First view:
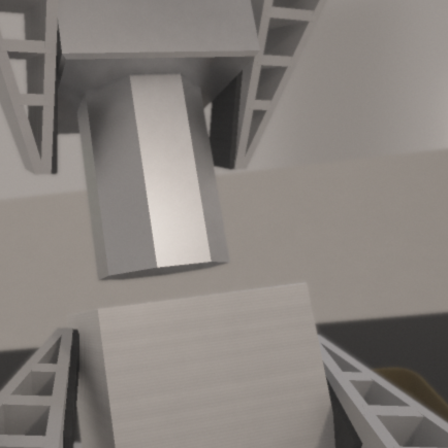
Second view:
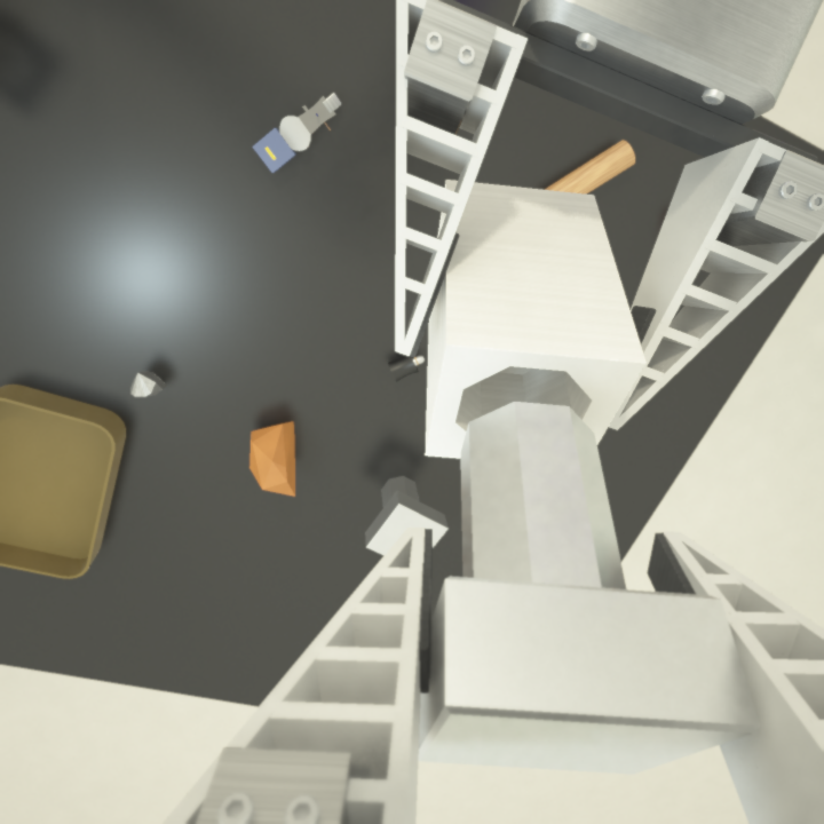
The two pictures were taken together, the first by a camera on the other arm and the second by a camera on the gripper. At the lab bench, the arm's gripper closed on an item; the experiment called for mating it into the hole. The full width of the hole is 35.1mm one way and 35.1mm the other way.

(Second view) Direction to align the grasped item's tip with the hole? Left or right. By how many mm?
0.1 mm left
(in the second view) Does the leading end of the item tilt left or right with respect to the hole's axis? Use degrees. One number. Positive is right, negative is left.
0
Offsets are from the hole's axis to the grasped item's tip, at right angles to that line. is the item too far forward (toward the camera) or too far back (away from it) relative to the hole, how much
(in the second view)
too far back, 3.5 mm
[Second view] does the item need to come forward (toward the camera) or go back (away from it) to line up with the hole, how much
forward, 3.5 mm
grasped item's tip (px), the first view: [162, 271]
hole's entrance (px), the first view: [175, 300]
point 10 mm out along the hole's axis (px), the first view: [169, 263]
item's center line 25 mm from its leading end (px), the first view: [149, 184]
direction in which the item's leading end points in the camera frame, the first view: [0.12, 0.98, -0.17]
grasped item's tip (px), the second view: [525, 443]
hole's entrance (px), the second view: [521, 411]
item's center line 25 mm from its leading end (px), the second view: [534, 525]
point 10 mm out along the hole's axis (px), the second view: [524, 441]
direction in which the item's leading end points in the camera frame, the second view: [0.04, -0.77, 0.63]
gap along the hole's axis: 8.2 mm
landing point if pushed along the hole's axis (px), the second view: [522, 419]
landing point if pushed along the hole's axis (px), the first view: [167, 301]
